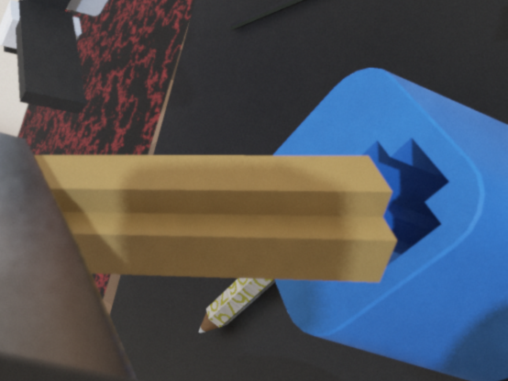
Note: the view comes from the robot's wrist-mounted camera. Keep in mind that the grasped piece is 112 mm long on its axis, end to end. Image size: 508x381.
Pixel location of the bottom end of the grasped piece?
(363, 218)
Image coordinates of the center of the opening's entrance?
(381, 200)
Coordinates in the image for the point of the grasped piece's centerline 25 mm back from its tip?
(234, 216)
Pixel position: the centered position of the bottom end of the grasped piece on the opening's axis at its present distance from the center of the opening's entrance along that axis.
(338, 184)
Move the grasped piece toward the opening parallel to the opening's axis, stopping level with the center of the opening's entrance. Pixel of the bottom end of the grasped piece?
(409, 234)
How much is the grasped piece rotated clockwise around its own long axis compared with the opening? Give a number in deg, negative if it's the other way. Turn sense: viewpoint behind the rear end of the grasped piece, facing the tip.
-3
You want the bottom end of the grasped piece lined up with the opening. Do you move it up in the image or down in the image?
Up
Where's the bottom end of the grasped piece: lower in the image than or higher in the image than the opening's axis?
Lower
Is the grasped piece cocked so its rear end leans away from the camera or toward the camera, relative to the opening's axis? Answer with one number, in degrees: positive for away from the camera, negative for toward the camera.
19
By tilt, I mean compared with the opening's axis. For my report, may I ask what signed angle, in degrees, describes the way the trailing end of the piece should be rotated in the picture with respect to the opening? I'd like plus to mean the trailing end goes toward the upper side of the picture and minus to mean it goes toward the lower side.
+21°
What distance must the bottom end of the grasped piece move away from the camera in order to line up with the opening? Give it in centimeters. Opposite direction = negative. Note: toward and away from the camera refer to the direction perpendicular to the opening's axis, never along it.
1.0
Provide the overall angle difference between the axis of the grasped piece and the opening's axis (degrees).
28
